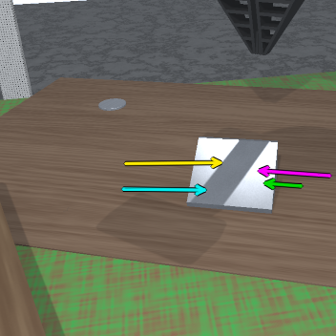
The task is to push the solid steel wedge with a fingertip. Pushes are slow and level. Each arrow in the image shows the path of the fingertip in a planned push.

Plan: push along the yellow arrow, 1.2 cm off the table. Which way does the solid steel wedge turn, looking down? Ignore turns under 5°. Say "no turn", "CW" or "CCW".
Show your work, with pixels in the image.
The push goes from (125, 163) to (220, 162).
In the image, it goes mostly right.
The center of mass is at (234, 174).
The push's line passes above the center of mass.
Pushing right, above the center of mass, turns it clockwise.
Answer: CW
